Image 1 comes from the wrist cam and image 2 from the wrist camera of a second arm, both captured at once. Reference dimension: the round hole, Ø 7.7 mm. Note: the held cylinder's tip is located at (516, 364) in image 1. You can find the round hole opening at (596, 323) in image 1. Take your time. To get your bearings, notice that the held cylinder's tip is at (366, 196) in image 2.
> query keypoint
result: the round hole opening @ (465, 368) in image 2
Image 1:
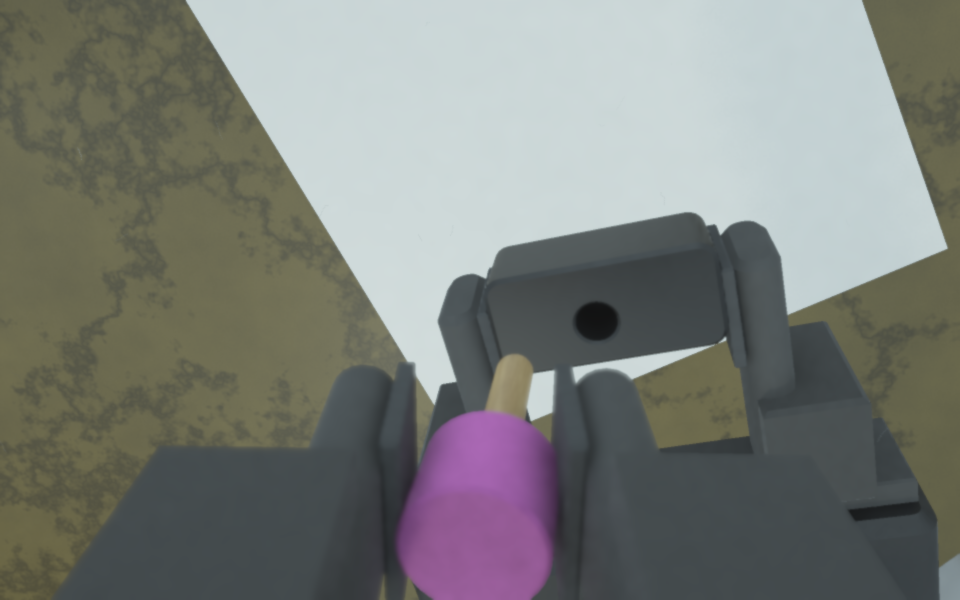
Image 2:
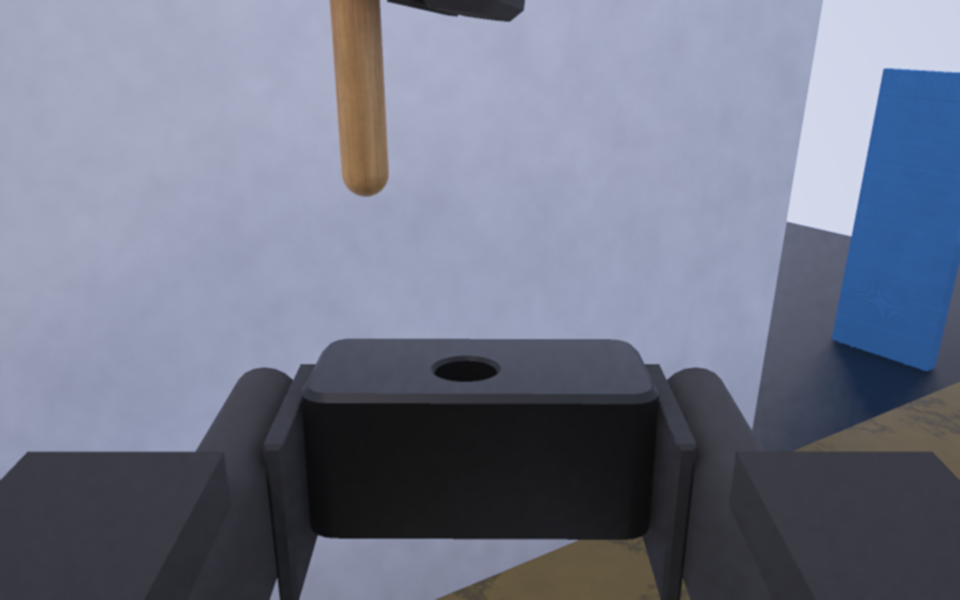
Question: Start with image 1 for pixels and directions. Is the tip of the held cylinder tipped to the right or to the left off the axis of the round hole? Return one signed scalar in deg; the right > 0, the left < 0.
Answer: 1

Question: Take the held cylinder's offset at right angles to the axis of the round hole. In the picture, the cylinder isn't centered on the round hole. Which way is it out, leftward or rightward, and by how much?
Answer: Leftward, 12.8 mm

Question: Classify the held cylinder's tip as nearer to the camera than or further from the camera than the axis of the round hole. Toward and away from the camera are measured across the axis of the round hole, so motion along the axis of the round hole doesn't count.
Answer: Nearer

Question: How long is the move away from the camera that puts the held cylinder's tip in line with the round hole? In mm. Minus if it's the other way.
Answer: 1.0

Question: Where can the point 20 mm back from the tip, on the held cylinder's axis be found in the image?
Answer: (501, 431)

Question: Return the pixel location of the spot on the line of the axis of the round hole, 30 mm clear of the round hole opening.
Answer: (596, 408)

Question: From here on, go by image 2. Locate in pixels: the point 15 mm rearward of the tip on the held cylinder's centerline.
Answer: (359, 67)

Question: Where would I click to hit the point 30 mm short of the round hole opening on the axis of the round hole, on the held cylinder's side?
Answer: (464, 120)

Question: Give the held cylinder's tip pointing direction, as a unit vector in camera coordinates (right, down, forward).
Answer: [0.02, 0.96, 0.29]

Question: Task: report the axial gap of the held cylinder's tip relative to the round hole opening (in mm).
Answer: 20.5

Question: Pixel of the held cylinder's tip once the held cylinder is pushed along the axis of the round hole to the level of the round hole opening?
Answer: (373, 354)

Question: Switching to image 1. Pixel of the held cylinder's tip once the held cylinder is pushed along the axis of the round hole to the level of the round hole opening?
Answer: (526, 311)
